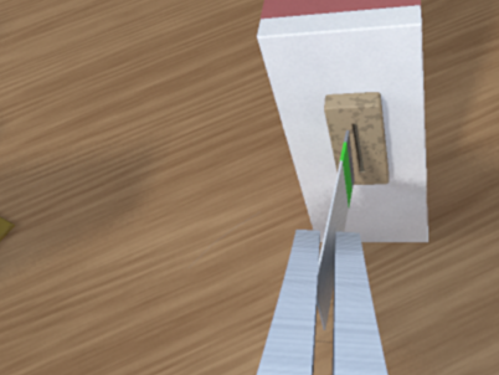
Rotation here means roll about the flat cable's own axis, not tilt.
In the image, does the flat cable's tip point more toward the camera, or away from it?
Away

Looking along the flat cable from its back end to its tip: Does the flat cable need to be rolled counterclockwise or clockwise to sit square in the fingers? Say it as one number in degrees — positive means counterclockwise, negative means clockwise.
-7.2

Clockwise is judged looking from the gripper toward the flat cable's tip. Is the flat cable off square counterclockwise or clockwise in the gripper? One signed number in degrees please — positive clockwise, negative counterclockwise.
-7.2
